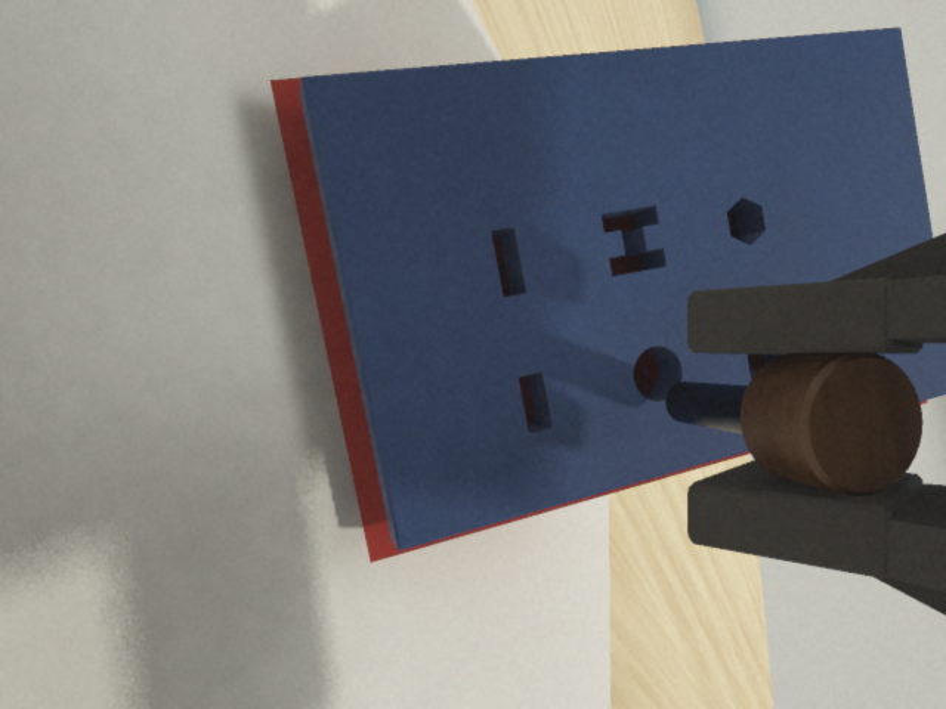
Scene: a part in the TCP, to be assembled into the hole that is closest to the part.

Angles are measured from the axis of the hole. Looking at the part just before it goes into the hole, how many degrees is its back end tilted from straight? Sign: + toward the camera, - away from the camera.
+4°
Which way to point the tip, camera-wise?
Toward the camera.
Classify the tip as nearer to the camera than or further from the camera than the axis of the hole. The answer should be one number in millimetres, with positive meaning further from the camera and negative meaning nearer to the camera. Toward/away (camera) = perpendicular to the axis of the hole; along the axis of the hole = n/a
1.9
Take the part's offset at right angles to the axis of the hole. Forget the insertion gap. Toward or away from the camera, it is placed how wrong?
Too far away from the camera
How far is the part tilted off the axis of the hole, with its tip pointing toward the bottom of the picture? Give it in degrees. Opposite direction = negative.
0
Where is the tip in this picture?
(684, 402)
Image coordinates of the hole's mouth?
(658, 373)
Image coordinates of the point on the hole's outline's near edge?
(633, 371)
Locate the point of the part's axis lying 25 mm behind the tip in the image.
(832, 420)
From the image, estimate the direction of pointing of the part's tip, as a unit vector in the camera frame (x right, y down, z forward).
[-0.21, 0.00, 0.98]
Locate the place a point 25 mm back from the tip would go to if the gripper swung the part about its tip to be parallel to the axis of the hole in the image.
(847, 419)
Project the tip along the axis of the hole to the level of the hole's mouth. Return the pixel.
(669, 400)
